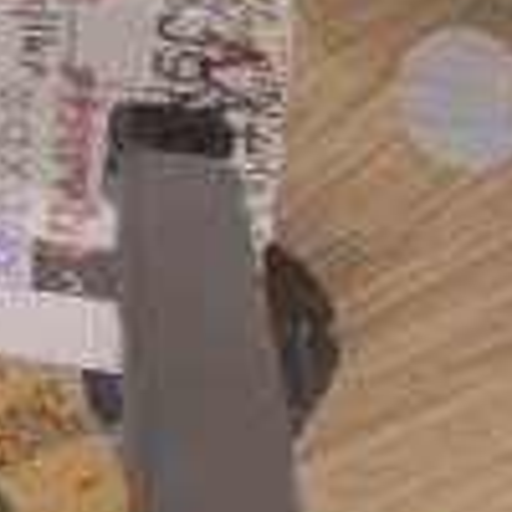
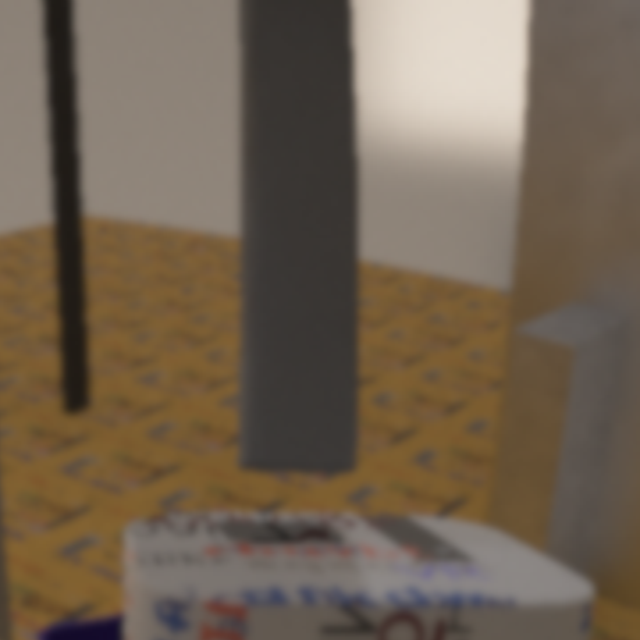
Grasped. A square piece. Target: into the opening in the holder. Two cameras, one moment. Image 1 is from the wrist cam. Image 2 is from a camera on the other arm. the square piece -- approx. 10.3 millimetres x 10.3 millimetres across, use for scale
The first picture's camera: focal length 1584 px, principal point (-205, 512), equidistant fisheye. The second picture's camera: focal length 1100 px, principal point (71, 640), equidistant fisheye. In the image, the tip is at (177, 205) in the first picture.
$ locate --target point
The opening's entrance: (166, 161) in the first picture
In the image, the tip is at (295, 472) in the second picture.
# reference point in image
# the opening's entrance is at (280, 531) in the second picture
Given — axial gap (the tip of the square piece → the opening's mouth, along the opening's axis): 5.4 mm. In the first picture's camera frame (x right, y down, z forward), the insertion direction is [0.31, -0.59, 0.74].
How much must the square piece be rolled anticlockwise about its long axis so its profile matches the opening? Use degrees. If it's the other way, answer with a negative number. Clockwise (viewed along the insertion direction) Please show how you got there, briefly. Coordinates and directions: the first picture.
Across its tip, its midline runs from (124, 200) to (229, 210)
Matched to the opening, that would run from (124, 202) to (230, 209)
So it's rolled about 1° clockwise
So: 1
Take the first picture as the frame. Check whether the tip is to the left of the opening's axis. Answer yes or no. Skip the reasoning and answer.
No
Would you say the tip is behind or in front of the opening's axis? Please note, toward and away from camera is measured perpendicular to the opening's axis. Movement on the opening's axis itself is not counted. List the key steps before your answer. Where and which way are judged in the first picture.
The first picture: tip at (177, 205), opening at (166, 161)
The second picture: tip at (295, 472), opening at (280, 531)
Let g be the gap along the axis, d the offset away from the first picture's camera, and s the offset to the right in the first picture
s ≈ 2.0 mm
In the first picture it looks 3.5 mm out along the axis: 0.43 g + 0.9 d - 0.01 s = 3.5
In the second picture it looks 5.7 mm out along the axis: 0.98 g + 0.01 d + 0.19 s = 5.7
Solving: g = 5.4 mm, d = 1.3 mm
So: Behind
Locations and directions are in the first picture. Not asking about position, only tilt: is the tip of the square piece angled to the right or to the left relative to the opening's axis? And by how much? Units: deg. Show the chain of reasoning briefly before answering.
Tip at (177, 205)
30 mm back along its center line: (199, 403)
If it were straight, that would be at (131, 388)
The difference has a component of 69.9 px to the right
At about 13.93 px/mm, that's 69.9 / 13.93 = 5.0 mm
Its back end leans asin(5.0 / 30) = 10° that way, so its tip points to the left
So: Left, 10 degrees
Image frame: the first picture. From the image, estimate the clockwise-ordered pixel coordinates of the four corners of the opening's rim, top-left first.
(108, 95), (234, 112), (221, 225), (100, 207)
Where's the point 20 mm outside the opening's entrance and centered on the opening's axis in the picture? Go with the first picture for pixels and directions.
(137, 264)
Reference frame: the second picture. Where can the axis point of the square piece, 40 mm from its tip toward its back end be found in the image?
(296, 71)
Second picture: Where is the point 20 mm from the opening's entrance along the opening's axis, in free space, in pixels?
(287, 316)
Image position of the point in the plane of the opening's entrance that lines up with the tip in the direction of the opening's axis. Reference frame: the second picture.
(293, 528)
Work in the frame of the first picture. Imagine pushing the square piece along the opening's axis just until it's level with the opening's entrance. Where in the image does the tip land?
(183, 179)
